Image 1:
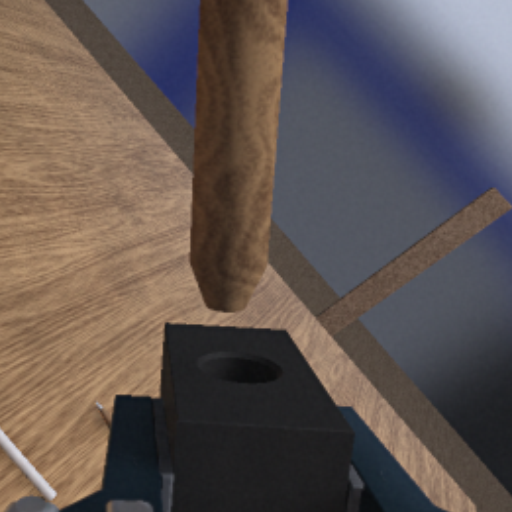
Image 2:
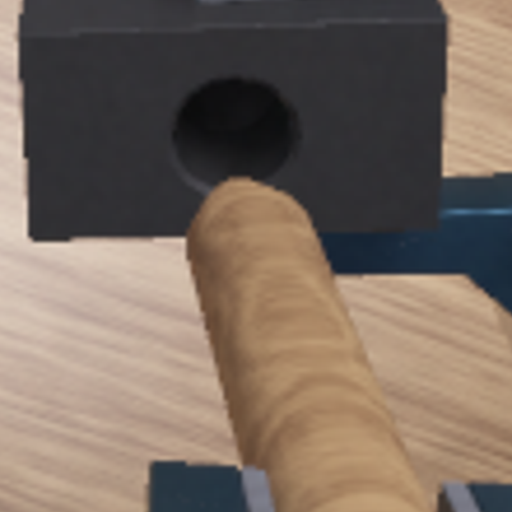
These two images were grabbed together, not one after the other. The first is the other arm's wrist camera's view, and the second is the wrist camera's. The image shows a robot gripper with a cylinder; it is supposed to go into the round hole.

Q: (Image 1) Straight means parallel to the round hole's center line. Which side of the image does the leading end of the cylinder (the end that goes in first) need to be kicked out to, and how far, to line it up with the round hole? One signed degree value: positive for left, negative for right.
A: 1.7°
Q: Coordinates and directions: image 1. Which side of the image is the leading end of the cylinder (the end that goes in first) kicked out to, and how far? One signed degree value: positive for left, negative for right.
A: -1.7°
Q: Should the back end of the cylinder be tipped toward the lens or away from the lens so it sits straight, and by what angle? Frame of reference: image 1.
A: Away from the lens, 5.1°
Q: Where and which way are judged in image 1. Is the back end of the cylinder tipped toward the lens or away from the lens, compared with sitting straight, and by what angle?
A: Toward the lens, 5.1°
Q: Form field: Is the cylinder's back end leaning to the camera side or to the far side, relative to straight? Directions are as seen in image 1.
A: The back end leans 5.1° to the camera side.
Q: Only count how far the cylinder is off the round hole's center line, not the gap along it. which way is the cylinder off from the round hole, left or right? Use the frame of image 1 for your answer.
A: left
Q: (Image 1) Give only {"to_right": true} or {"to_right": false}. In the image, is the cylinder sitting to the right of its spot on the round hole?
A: {"to_right": false}
